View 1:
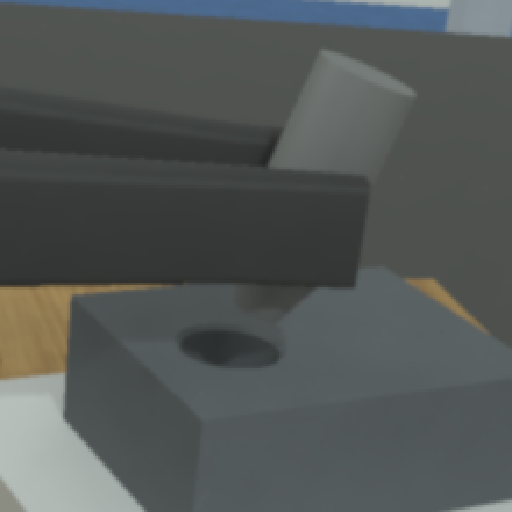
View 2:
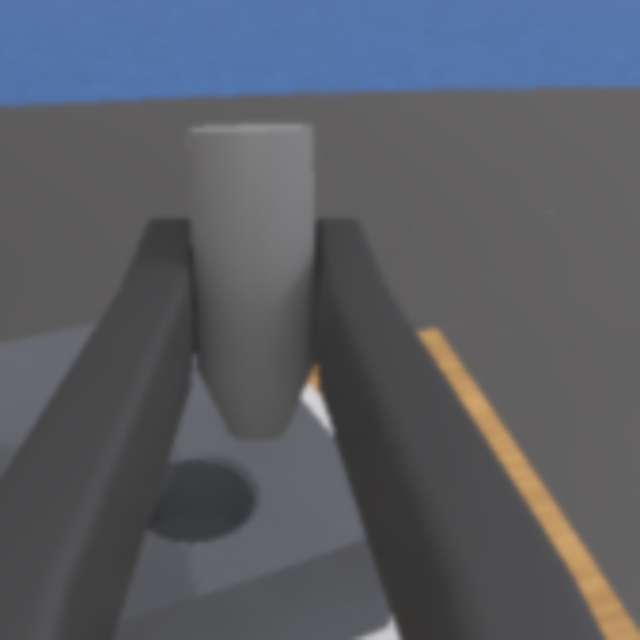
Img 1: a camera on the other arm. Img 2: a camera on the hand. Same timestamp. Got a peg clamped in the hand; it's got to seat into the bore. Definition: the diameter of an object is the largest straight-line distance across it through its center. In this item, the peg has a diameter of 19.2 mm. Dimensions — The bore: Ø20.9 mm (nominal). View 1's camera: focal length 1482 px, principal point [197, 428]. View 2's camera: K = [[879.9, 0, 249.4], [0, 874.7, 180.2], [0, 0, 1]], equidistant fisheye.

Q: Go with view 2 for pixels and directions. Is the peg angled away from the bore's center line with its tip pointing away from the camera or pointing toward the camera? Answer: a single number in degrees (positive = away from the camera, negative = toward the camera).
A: -18

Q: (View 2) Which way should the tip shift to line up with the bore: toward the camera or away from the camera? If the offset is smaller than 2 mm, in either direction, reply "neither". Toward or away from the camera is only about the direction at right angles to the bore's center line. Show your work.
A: View 2: tip at [257, 429], bore at [192, 495]
View 1: tip at [256, 310], bore at [230, 345]
Let g be the gap along the axis, d the offset away from view 2's camera, and s the offset to the right in view 2
s ≈ 11.2 mm
In view 2 it looks 10.3 mm out along the axis: 0.71 g + 0.7 d - 0.04 s = 10.3
In view 1 it looks 4.2 mm across the axis (right is positive): 0.99 d + 0.14 s = 4.2
Solving: g = 12.5 mm, d = 2.7 mm
Answer: toward

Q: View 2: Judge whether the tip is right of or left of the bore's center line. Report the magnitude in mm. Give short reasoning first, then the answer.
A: Tip at [257, 429], bore at [192, 495]
Gap along the axis ≈ 12.4 mm
Pushed straight in, it lands at [257, 483]
Its miss has a component of 65.0 px right
Scale that way ≈ 5.82 px/mm
Offset = 65.0 / 5.82 = 11.2 mm
Answer: 11.2 mm right
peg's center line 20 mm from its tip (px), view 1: [299, 219]
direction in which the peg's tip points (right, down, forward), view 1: [-0.39, 0.84, 0.38]
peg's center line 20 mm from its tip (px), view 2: [254, 314]
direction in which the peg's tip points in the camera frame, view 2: [0.02, 0.99, 0.11]
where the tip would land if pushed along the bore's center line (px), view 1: [249, 368]

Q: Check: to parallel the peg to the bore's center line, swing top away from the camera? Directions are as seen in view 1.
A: no

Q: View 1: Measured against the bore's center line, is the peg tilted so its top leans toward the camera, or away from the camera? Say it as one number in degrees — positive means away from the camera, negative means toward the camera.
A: 4
